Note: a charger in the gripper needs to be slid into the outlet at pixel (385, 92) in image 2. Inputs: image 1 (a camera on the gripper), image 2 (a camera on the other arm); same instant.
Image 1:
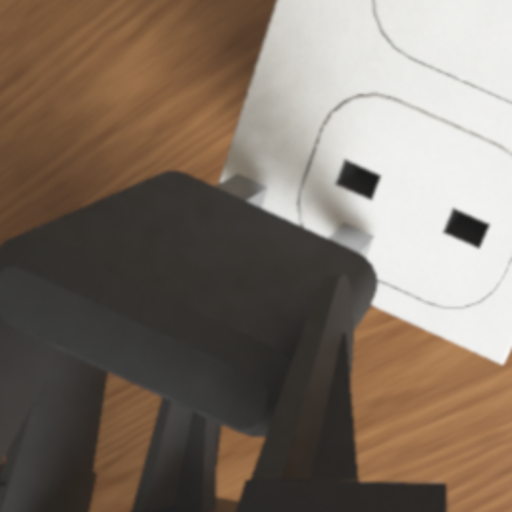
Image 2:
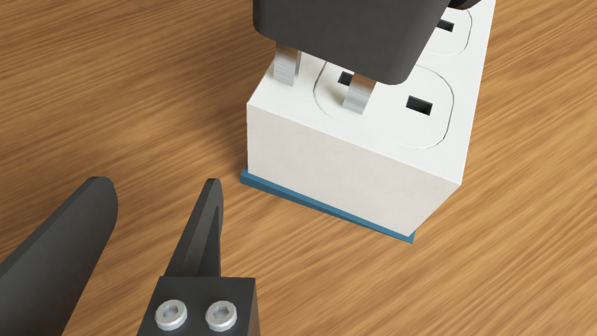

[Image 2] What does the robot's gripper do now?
Tilt the charger's back end 3 degrees away from the camera, pivoting on its tip. Move the charger 18.8 mm right and 9.1 mm away from the camera. Then slide it straight in.

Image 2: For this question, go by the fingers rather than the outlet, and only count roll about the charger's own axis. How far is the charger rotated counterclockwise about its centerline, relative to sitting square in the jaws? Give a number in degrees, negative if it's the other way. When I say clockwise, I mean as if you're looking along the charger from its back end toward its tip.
-22

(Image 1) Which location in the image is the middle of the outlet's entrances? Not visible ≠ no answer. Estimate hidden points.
(412,204)

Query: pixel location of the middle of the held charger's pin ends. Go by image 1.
(304,213)

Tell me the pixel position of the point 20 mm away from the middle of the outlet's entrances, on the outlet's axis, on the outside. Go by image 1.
(383,229)

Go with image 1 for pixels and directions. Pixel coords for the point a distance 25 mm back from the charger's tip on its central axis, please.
(249,256)

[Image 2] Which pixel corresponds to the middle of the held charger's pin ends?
(319,93)

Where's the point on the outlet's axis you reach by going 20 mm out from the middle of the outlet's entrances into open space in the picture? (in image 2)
(407,42)

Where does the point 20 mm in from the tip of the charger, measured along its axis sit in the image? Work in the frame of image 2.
(331,43)

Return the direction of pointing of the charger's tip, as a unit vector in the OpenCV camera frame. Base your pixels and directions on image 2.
[-0.11, 0.44, 0.89]

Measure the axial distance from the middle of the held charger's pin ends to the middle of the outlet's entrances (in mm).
0.9

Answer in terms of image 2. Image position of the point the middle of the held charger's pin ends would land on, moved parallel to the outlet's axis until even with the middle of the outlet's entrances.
(318,95)

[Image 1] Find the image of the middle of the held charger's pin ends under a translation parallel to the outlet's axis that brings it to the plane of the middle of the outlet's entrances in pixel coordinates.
(305,212)
